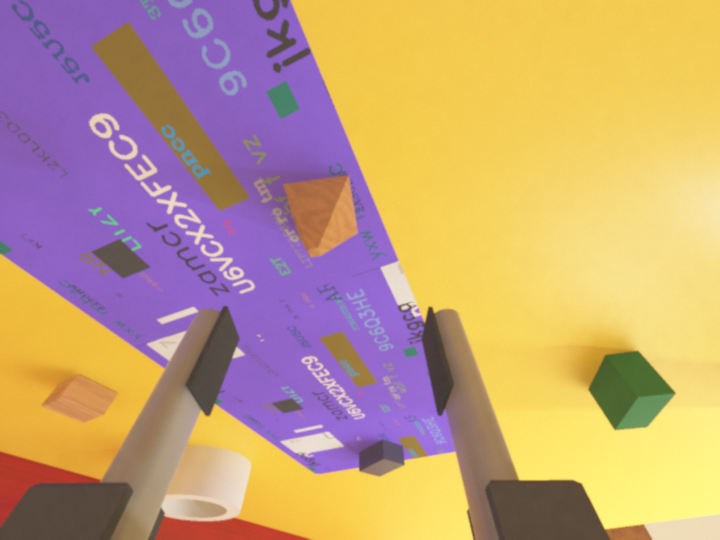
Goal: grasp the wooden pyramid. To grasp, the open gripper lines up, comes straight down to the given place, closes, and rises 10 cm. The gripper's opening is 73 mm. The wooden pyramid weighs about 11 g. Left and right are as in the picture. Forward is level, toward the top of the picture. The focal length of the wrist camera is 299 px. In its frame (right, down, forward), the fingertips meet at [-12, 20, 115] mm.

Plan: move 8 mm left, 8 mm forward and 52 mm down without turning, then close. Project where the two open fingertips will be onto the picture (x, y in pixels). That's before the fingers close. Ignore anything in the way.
[247, 232] and [392, 233]

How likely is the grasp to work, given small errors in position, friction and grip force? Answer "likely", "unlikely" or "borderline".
likely
